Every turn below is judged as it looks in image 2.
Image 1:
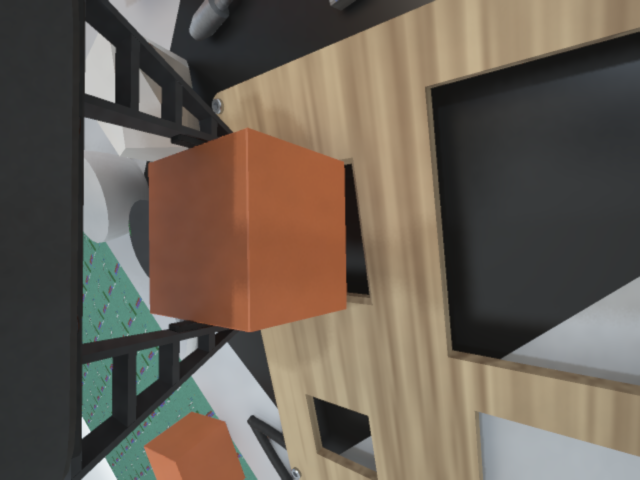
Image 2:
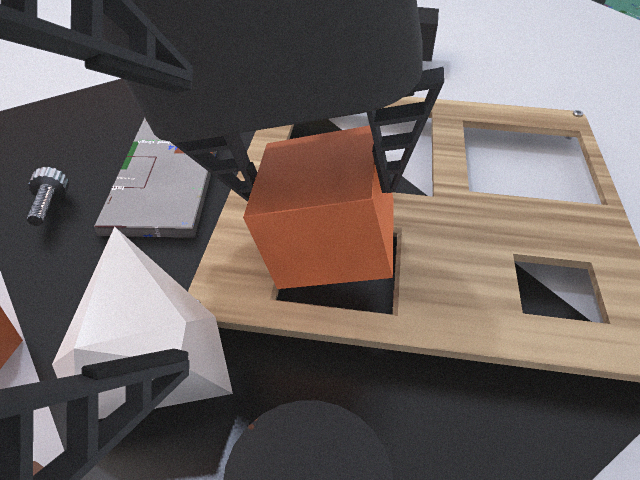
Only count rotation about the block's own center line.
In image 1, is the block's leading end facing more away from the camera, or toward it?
away
